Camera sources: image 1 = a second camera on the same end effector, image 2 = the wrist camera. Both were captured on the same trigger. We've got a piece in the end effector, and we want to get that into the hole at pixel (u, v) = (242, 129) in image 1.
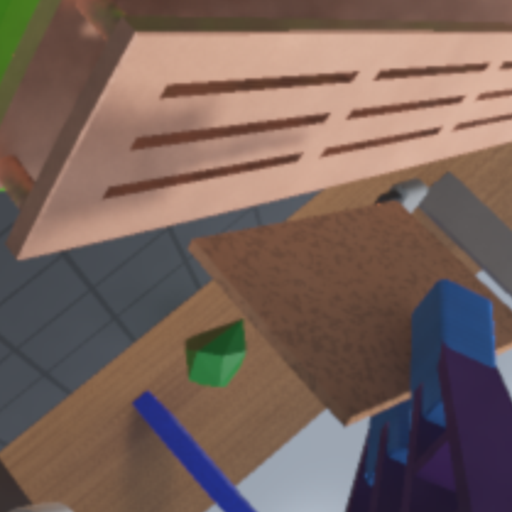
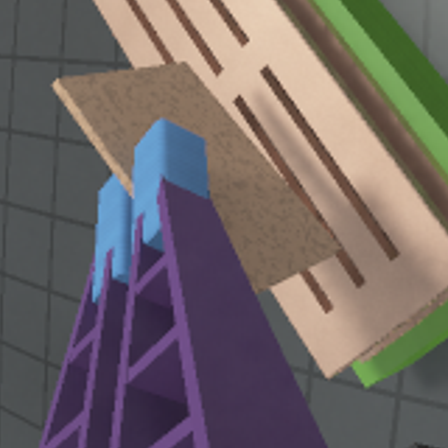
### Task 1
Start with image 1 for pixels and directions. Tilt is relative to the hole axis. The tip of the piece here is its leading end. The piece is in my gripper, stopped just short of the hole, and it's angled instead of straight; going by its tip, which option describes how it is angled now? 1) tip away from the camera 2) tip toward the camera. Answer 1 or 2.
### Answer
1
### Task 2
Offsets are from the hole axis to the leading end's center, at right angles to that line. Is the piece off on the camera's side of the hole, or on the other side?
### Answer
the other side
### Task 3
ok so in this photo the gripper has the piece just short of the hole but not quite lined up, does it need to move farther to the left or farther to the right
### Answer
farther to the right
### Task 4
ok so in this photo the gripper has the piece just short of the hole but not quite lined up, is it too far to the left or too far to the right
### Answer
too far to the left
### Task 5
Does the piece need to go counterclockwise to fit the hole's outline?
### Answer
No
